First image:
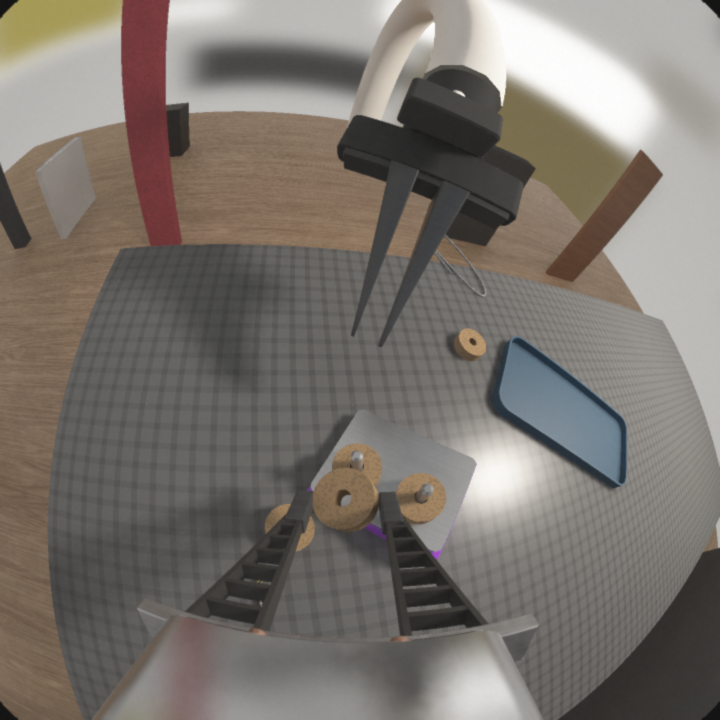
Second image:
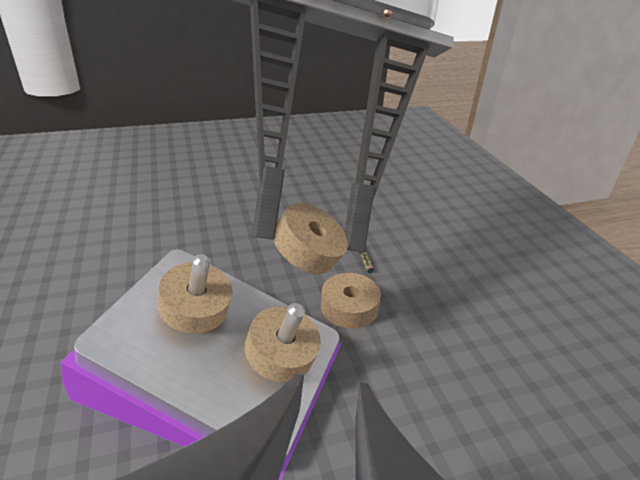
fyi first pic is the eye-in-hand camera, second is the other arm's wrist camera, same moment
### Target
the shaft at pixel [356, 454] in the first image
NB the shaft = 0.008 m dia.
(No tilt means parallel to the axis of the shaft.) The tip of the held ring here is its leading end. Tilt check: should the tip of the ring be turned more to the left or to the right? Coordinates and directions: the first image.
left

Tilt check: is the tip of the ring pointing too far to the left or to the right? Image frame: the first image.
right

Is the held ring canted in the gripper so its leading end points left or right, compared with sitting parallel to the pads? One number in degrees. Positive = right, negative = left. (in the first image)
14

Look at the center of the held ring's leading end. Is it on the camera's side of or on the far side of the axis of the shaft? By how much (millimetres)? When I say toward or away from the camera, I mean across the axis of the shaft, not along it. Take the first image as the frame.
Camera's side, 33 mm

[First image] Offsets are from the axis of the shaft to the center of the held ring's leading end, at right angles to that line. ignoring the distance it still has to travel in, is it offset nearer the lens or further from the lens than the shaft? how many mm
nearer the lens, 33 mm

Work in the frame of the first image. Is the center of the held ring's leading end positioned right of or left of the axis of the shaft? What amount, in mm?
Left, 6 mm

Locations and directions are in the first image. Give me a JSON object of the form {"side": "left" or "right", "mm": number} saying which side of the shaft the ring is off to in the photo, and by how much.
{"side": "left", "mm": 6}
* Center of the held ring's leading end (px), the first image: (349, 502)
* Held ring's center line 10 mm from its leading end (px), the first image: (344, 499)
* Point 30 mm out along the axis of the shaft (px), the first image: (356, 435)
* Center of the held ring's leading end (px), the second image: (303, 246)
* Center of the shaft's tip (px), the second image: (297, 307)
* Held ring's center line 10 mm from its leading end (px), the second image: (314, 232)
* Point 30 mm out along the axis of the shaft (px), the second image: (317, 262)
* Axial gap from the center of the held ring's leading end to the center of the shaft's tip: 7 mm
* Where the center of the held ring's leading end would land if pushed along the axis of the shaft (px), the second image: (300, 256)
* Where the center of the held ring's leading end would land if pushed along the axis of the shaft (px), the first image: (349, 505)

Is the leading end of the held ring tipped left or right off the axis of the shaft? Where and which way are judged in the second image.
Left

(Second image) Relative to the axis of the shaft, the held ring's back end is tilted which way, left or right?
Right
